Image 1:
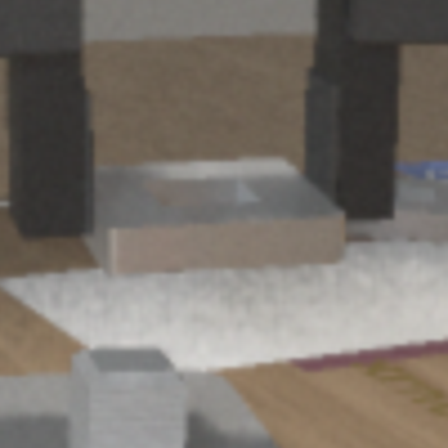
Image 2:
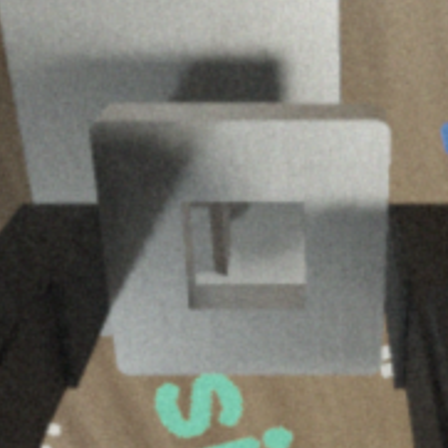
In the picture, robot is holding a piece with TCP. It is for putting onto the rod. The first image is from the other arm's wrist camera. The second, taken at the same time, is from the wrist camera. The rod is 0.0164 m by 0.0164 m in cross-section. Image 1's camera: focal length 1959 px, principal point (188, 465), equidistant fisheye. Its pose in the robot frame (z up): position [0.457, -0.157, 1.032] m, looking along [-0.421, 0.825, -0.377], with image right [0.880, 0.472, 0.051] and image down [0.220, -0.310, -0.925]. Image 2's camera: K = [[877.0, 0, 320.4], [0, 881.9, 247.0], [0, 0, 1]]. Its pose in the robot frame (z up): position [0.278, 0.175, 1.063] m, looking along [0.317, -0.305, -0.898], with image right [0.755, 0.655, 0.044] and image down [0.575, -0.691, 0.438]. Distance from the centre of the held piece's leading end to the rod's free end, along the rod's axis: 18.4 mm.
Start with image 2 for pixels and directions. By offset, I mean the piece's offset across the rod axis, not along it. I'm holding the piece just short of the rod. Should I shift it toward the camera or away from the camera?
I should shift it away from the camera.
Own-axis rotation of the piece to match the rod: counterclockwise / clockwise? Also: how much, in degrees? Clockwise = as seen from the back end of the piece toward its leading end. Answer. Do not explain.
1° counterclockwise
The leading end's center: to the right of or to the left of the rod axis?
right
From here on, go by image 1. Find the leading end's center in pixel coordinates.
(199, 236)
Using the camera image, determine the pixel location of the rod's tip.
(128, 359)
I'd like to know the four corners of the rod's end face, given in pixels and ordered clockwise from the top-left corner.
(85, 348), (156, 346), (173, 370), (100, 373)
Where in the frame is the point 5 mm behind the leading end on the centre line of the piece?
(200, 207)
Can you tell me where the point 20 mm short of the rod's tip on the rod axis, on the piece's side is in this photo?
(133, 244)
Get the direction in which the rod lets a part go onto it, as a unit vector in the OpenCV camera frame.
[-0.05, 0.92, 0.38]
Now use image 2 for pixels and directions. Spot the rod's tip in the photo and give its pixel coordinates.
(175, 241)
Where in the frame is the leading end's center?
(249, 232)
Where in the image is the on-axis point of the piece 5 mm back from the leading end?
(246, 247)
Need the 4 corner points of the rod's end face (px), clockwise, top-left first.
(135, 210), (208, 207), (214, 272), (143, 275)
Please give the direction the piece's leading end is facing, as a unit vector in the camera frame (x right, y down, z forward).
[0.00, -0.44, 0.90]
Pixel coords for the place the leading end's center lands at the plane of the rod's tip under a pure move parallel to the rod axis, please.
(252, 186)
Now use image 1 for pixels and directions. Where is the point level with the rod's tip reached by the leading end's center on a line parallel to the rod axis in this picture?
(194, 338)
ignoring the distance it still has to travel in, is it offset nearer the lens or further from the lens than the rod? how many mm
further from the lens, 12.8 mm
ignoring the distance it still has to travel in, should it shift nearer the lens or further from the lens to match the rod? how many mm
nearer the lens, 12.8 mm
